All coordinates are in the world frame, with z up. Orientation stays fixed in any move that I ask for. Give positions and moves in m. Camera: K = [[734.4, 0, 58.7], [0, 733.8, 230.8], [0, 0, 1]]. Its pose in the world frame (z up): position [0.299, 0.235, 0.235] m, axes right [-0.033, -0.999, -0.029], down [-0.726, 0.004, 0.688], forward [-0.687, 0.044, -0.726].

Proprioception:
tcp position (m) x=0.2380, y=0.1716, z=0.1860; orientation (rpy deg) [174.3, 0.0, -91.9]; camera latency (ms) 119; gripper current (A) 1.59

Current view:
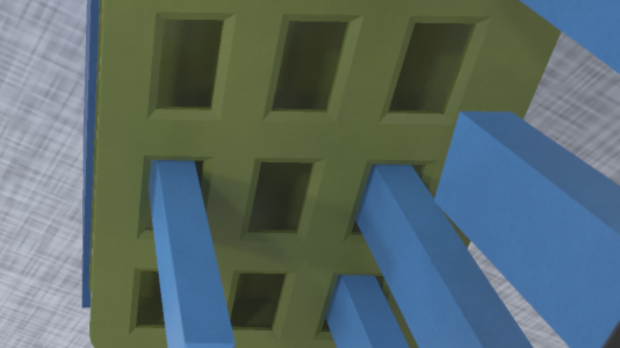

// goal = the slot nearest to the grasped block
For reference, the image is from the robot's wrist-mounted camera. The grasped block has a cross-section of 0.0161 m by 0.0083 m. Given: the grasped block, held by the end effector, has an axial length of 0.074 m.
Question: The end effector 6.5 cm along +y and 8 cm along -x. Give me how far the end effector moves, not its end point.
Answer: x=-0.0800, y=0.0650, z=0.0000
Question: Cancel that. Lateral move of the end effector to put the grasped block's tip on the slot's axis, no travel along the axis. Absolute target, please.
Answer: x=0.2381, y=0.1658, z=0.1860
